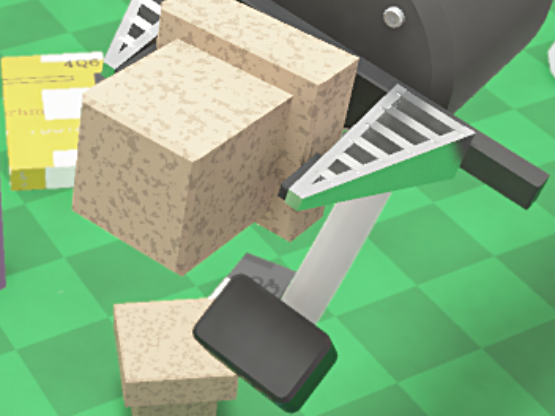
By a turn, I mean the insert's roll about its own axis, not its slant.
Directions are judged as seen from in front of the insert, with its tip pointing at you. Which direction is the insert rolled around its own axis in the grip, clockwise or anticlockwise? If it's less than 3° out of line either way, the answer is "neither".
Anticlockwise
